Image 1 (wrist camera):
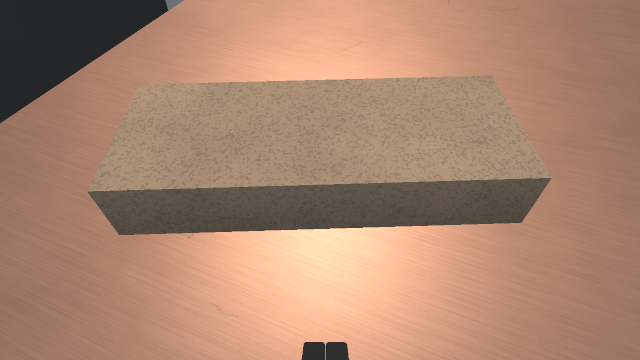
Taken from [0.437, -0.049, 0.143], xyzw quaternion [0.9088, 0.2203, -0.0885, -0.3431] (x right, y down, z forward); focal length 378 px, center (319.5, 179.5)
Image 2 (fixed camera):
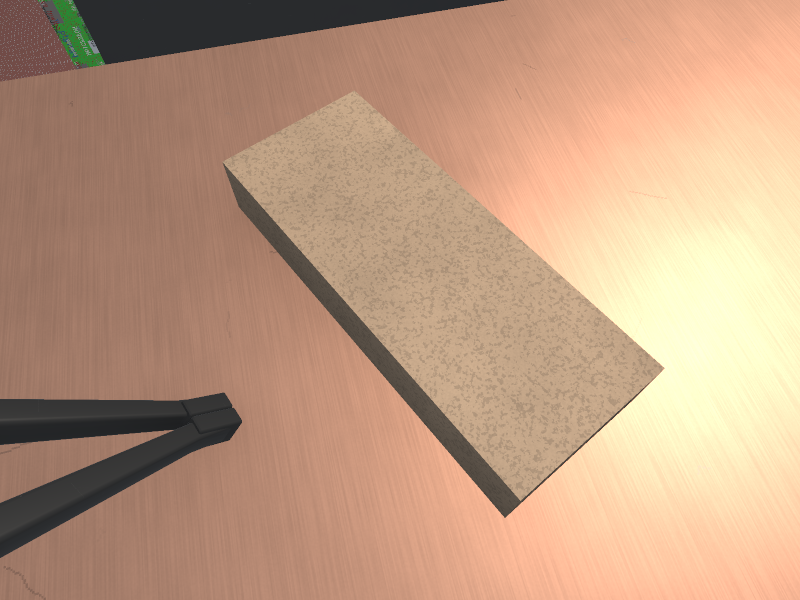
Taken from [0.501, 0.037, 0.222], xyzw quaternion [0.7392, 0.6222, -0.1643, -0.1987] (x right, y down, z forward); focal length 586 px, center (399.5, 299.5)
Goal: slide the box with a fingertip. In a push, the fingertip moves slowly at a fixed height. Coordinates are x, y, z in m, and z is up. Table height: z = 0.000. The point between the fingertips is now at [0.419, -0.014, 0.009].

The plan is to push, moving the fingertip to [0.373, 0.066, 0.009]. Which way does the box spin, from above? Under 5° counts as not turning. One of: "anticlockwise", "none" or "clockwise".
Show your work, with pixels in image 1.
The push goes from [325, 358] to [316, 161].
In image 1, it goes mostly up.
The center of mass is at [319, 149]. Projected to the push's height, it's at [319, 159].
The push's line passes through the center of mass.
Pushing up, through the center of mass, slides it with almost no turn.
Answer: none

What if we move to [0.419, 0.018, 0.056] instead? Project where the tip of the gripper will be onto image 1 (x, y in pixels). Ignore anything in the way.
[375, 203]

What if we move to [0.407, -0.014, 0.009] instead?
[295, 341]
